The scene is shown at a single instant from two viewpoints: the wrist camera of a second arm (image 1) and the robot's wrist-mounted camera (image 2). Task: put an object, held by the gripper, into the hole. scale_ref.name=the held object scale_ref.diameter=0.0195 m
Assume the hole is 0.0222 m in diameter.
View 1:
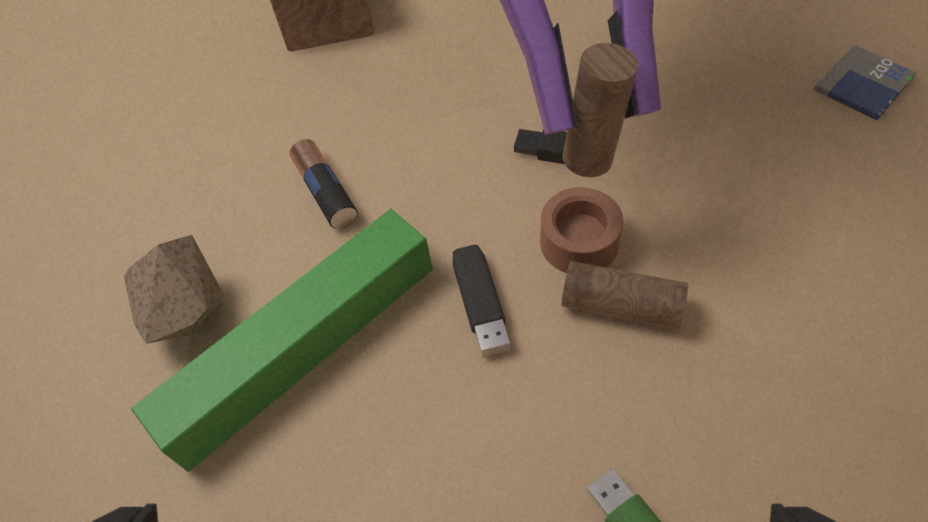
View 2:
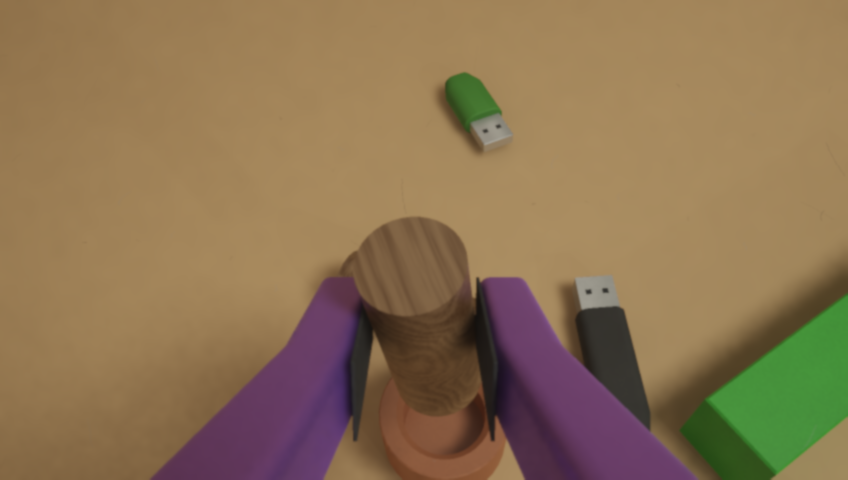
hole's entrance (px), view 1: (581, 218)
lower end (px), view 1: (587, 158)
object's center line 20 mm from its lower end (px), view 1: (595, 121)
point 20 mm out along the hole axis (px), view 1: (584, 189)
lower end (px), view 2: (438, 374)
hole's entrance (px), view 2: (444, 411)
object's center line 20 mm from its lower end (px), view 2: (428, 335)
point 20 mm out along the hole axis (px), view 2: (443, 382)
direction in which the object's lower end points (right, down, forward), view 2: [0.12, 0.55, 0.83]
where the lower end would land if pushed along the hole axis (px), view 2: (439, 425)
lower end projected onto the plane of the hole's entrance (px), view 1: (582, 211)
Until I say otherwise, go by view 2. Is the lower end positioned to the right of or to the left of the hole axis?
left
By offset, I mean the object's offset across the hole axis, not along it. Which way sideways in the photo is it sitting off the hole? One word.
left
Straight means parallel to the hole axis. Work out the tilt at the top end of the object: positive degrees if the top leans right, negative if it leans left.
-5.1°
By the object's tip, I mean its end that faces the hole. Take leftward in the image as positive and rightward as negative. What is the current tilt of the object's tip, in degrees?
-5.1°
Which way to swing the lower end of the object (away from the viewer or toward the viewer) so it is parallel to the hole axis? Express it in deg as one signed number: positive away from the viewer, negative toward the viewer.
-0.4
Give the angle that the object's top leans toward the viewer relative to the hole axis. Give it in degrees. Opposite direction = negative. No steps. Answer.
0.4
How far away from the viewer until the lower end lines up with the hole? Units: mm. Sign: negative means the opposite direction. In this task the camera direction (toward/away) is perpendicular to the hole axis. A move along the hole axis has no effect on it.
3.8
